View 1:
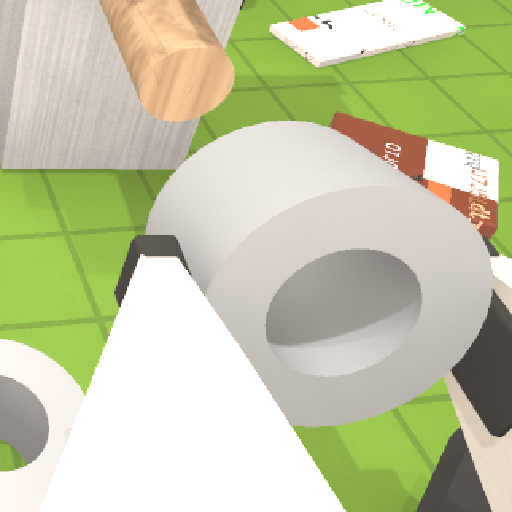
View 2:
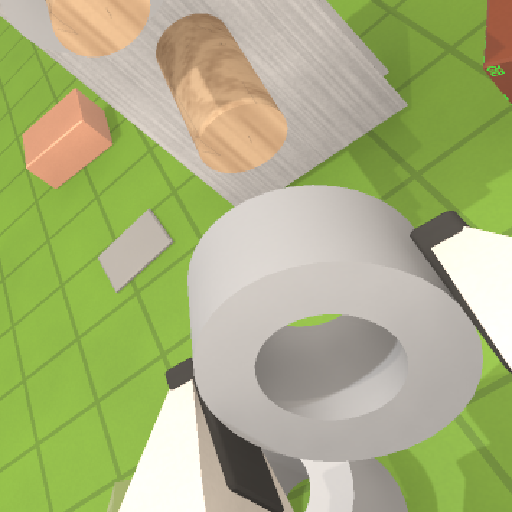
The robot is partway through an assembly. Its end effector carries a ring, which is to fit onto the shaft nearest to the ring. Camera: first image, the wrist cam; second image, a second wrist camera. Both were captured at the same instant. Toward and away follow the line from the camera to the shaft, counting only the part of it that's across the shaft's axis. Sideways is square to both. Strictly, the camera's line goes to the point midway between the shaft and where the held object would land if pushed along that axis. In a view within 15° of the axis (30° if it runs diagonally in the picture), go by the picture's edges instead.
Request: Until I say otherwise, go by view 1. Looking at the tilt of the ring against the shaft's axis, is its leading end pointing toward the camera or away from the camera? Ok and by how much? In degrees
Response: 16 degrees away
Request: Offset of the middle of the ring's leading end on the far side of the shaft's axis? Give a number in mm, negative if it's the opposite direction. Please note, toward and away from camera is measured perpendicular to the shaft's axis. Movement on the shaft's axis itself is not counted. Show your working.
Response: View 1: leading end at (263, 230), shaft at (186, 85)
View 2: leading end at (301, 280), shaft at (242, 139)
Let g be the gap along the axis, d the offset away from view 1's camera, and s the offset to the right in view 1
s ≈ 0.6 mm
In view 1 it looks 24.1 mm out along the axis: 0.67 g + 0.75 d = 24.1
In view 2 it looks -2.3 mm across the axis (right is positive): 0.74 d + 0.67 s = -2.3
Solving: g = 40.1 mm, d = -3.7 mm
Answer: -3.7
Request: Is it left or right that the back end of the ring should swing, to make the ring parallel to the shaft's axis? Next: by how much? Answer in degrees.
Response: 10 degrees left
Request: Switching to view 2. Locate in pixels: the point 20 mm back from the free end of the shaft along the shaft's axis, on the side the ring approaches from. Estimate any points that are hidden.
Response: (277, 203)
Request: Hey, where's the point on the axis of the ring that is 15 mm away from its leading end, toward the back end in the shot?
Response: (319, 338)
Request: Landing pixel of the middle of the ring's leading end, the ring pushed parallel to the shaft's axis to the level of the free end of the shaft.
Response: (226, 135)
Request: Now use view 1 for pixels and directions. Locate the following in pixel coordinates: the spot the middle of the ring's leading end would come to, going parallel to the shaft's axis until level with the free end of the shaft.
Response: (183, 71)
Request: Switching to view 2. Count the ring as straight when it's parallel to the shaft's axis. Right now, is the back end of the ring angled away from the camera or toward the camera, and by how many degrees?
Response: Toward the camera, 18 degrees
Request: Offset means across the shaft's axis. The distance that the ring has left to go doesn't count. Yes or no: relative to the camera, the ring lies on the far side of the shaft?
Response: No
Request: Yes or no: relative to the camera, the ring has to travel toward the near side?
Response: No
